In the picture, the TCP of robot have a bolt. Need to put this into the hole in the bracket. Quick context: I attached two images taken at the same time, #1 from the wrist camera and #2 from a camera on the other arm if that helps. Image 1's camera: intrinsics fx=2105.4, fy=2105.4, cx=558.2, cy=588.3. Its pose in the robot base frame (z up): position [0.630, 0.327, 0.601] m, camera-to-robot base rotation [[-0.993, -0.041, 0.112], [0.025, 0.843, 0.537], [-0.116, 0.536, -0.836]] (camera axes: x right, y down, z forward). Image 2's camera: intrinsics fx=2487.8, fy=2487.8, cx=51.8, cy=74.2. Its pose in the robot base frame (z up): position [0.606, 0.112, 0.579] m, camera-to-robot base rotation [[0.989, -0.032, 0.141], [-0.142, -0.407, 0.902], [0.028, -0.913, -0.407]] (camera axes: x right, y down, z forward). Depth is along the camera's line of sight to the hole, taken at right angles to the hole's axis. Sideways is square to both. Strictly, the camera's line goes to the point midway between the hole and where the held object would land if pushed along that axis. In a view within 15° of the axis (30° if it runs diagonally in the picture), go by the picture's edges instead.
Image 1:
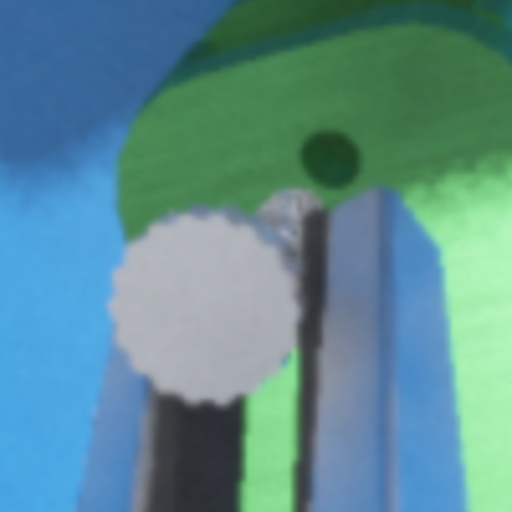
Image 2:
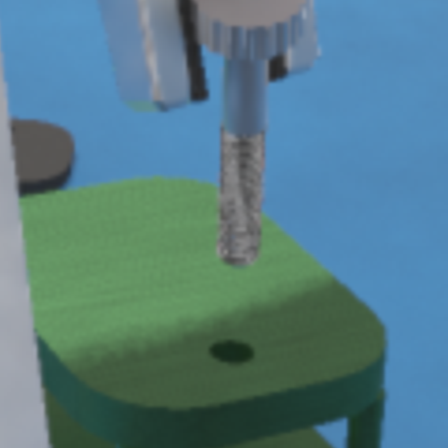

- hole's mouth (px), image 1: (330, 159)
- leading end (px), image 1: (297, 219)
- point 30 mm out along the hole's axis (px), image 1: (260, 283)
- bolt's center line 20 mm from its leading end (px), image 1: (260, 255)
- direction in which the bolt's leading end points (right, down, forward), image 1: [0.04, -0.32, 0.95]
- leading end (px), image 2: (238, 253)
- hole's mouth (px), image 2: (232, 351)
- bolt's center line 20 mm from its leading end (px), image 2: (242, 140)
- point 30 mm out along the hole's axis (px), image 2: (245, 156)
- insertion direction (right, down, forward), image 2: [-0.03, 0.91, 0.41]
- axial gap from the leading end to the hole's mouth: 15.5 mm
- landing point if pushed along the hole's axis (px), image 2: (231, 352)
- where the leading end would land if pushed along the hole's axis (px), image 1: (331, 159)
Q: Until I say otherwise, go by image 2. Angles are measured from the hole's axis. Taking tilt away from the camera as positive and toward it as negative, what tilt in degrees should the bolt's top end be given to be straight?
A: +15°
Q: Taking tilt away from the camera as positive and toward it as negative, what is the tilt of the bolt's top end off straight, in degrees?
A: -15°
